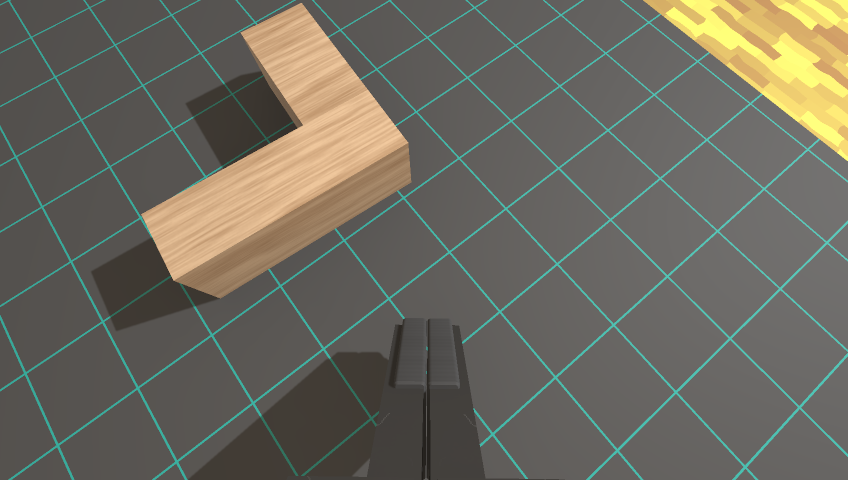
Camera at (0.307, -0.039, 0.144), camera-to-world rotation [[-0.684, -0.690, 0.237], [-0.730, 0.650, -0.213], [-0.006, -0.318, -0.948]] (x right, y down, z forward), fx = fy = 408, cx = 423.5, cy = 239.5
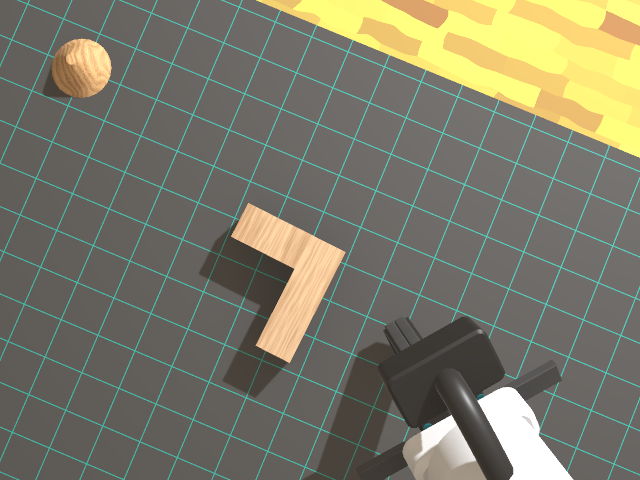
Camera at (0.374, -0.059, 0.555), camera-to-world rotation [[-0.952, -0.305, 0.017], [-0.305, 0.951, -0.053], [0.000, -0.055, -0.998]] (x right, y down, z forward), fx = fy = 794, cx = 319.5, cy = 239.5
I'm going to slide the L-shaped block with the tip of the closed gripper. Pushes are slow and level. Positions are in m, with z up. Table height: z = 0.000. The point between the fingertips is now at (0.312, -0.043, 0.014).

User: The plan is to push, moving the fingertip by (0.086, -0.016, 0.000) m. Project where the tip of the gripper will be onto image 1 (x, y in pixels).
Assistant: (297, 148)

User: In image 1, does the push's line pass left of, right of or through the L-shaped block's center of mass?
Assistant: Through it

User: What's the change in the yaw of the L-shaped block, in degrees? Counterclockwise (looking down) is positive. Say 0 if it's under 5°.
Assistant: 0

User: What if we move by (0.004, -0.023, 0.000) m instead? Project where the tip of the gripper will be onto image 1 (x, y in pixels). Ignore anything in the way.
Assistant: (471, 297)
